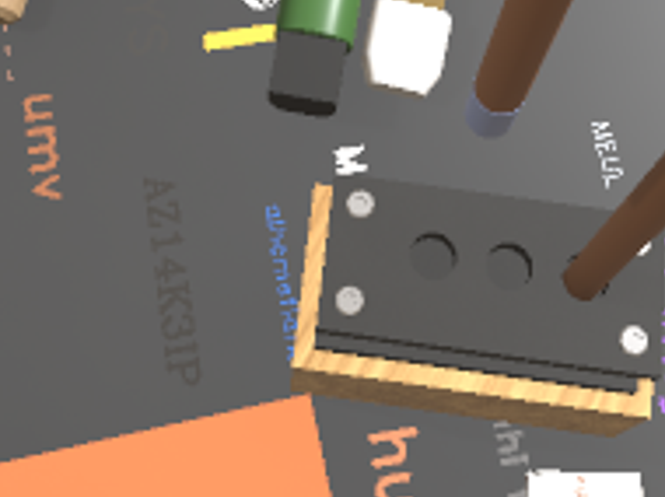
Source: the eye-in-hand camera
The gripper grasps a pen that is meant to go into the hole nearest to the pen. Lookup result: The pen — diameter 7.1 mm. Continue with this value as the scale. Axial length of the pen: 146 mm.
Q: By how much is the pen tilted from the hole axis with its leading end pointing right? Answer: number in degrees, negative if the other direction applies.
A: 0

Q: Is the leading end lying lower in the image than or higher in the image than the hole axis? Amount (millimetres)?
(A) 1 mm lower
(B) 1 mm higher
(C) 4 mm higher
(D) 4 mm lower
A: C

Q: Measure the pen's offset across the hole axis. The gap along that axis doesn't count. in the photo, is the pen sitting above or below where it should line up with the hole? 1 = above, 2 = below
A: 1
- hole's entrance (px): [433, 256]
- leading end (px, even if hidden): [488, 115]
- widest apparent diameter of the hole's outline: 49 px
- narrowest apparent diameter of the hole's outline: 46 px
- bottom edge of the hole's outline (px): [434, 280]
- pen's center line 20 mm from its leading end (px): [505, 76]
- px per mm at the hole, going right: 5.4
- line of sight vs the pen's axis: 16 degrees
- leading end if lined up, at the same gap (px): [483, 142]
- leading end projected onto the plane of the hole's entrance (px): [437, 235]
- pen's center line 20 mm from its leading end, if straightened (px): [505, 76]
